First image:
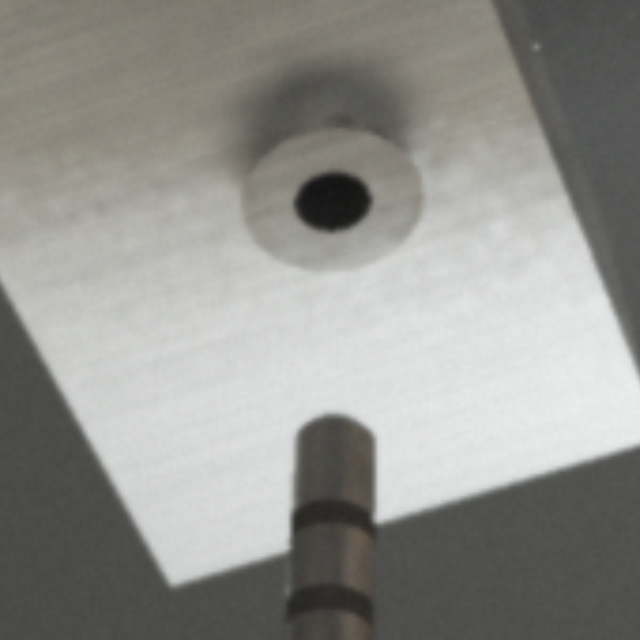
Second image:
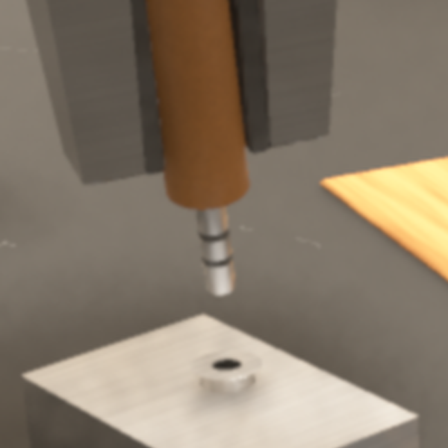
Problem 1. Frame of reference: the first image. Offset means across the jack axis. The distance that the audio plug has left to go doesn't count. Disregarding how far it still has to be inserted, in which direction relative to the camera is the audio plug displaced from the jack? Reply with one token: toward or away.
away
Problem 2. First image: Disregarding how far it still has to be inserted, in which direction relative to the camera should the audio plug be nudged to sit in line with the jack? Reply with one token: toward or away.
toward
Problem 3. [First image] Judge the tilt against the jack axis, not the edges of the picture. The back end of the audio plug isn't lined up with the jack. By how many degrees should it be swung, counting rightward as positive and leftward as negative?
+7°
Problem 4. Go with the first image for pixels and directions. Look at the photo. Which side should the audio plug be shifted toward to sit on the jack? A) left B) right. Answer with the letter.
B
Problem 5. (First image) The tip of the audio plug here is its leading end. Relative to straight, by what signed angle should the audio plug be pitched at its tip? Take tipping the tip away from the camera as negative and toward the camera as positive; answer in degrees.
-10°
